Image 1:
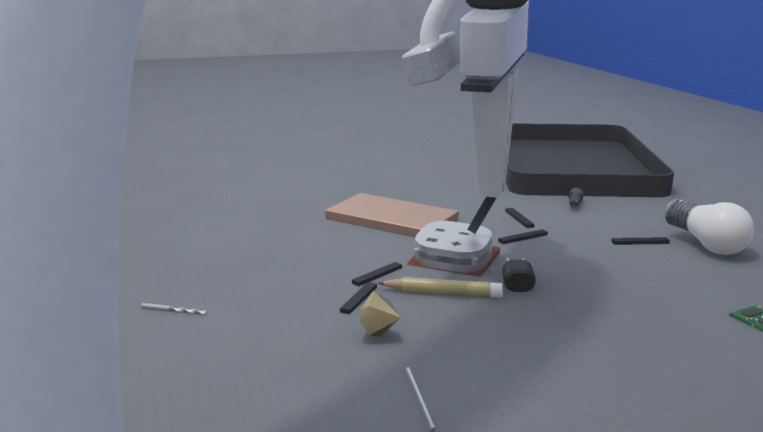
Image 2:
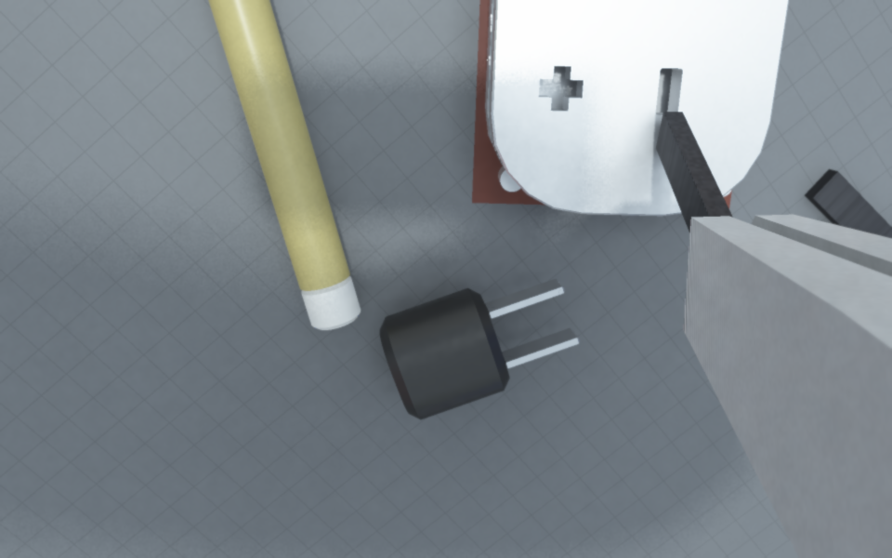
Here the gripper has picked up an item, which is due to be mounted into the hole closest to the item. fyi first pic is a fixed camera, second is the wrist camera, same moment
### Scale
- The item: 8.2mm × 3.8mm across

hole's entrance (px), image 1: (463, 233)
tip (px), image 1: (471, 231)
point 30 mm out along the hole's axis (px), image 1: (464, 201)
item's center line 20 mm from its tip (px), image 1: (482, 213)
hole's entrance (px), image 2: (669, 91)
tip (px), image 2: (669, 130)
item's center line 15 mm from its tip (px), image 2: (689, 176)
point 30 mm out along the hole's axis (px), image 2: (726, 101)
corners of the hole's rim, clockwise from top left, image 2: (660, 67), (683, 68), (677, 115), (655, 114)
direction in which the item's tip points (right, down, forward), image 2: [-0.02, -0.69, 0.73]
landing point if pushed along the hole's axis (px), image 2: (663, 128)
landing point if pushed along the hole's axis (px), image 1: (471, 234)
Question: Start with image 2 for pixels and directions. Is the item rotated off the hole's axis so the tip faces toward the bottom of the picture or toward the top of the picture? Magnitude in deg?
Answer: 25.5 deg up
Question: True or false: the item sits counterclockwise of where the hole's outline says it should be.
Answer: True.
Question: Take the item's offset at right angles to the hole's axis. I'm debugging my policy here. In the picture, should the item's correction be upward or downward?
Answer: Upward
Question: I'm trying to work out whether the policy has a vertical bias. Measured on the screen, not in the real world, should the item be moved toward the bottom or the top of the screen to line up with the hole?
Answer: Top
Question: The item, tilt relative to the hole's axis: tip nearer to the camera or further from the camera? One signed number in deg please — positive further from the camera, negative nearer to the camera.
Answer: -7.3
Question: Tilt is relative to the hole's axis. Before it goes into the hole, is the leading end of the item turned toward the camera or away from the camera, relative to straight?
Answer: toward
